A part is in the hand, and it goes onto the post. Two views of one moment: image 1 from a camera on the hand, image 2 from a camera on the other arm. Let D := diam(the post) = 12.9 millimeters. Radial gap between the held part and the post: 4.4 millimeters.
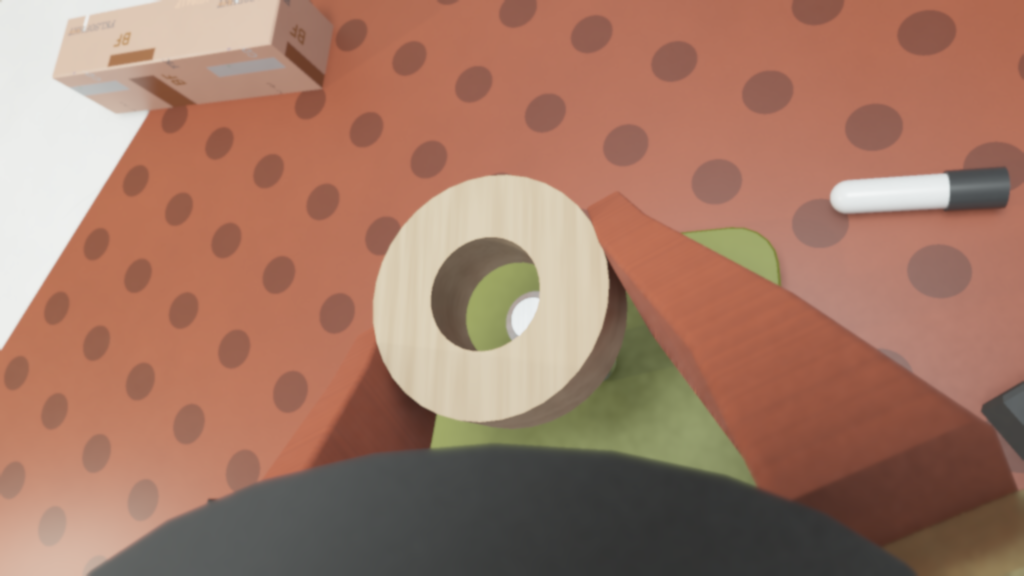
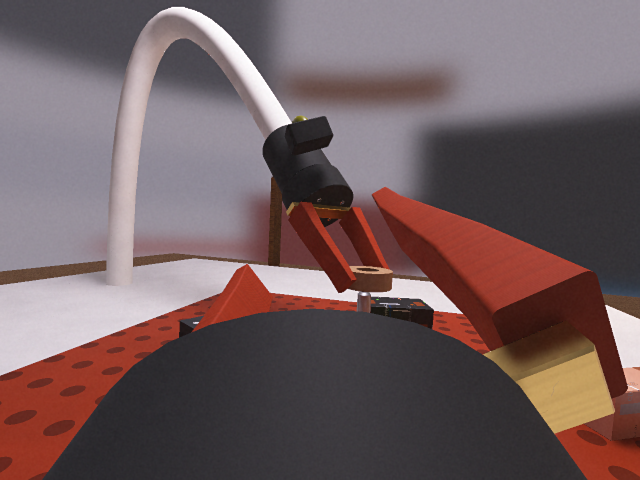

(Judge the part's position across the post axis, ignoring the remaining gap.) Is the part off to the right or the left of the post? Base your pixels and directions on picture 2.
It's off to the right.
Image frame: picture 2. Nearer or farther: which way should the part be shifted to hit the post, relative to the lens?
Nearer
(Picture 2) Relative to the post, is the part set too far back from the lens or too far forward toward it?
Too far back from the lens, 1 mm.
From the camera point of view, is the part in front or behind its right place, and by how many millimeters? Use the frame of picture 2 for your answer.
Behind, 1 mm
